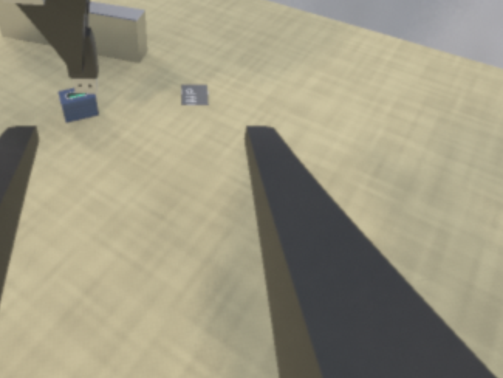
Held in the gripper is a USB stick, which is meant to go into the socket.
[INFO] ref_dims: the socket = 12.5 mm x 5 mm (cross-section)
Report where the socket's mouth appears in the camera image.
[76, 94]
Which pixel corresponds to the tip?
[87, 90]
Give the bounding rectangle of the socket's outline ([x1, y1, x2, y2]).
[65, 89, 87, 98]
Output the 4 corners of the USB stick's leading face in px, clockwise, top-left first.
[76, 87], [98, 88], [97, 93], [75, 93]
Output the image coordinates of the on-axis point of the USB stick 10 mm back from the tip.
[84, 76]
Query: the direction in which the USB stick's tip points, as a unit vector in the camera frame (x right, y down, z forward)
[-0.01, 0.63, 0.78]
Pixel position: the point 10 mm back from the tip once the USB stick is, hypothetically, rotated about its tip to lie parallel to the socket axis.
[84, 75]
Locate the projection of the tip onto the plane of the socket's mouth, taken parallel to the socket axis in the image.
[91, 115]
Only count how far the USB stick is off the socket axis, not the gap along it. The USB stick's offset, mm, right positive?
5.9 mm
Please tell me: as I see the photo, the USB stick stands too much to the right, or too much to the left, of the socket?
Too much to the right
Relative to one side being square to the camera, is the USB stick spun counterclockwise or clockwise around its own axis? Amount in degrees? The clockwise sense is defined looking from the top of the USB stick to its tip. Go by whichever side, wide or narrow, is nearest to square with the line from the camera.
Unclear from this view: probably between 33° clockwise and 3° clockwise. A closer look or another angle would help.
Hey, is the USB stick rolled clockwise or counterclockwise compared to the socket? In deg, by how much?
Hard to tell from this view: somewhere between 31° clockwise and 1° clockwise. A closer look or another angle would help.
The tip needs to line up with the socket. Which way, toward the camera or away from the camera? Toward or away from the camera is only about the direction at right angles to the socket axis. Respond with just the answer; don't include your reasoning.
away
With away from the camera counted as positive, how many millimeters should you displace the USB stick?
22.2 mm
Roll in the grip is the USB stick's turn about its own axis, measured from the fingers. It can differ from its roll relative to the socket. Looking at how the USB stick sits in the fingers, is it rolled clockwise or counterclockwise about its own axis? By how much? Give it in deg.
Can't tell exactly from this view: somewhere between 13° clockwise and 18° counterclockwise. A closer look or another angle would help.
